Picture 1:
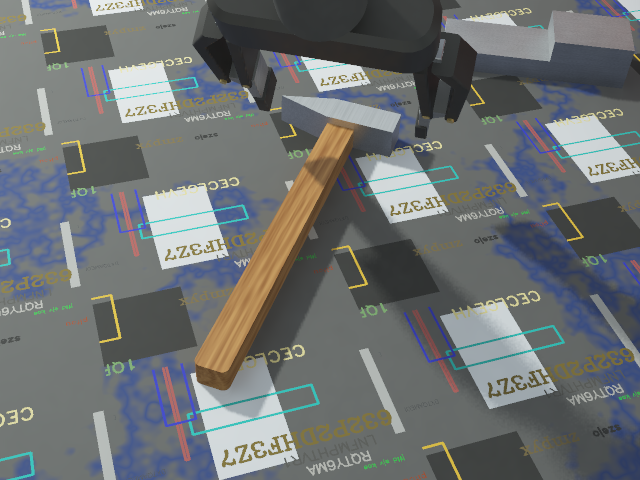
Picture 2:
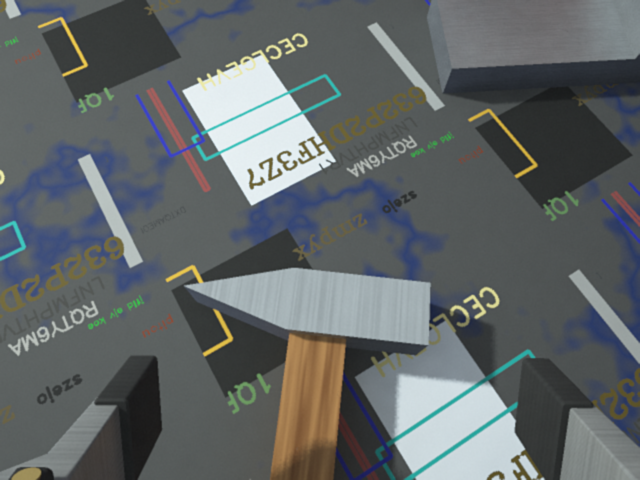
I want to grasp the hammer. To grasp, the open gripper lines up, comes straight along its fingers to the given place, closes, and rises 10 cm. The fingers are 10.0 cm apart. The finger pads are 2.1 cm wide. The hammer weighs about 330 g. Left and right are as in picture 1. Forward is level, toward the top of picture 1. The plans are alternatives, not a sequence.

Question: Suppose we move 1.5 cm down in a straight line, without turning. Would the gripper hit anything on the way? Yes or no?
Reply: No

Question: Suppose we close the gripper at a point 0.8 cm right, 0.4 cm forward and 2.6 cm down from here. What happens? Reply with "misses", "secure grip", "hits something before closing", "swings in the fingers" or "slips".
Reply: misses

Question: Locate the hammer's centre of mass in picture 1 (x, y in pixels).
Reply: [340, 139]

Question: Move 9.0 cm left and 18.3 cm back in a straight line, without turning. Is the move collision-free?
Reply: Yes.

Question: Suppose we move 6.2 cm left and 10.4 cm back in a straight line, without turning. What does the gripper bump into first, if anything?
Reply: Nothing
